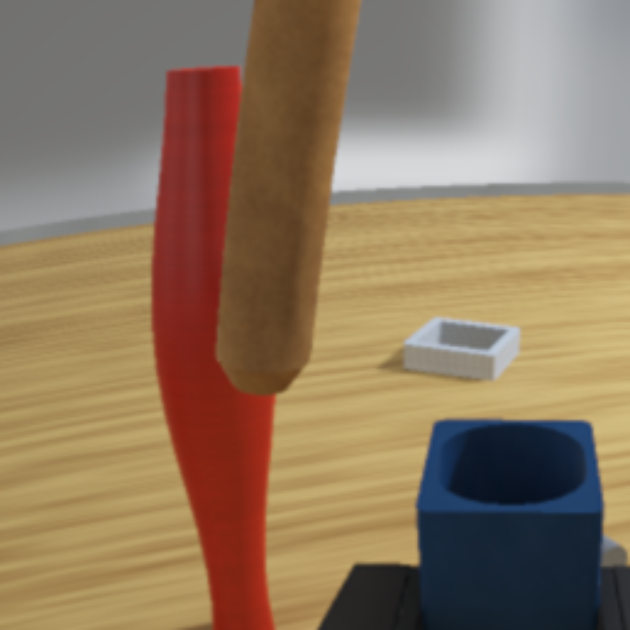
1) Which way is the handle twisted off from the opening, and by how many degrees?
Counterclockwise, 8°
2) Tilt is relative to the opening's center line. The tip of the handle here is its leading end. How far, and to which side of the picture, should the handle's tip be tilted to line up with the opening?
10° to the right
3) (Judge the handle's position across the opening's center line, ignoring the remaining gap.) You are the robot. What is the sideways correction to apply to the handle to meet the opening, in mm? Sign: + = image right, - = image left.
+27 mm
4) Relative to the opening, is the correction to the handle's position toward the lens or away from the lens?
Toward the lens
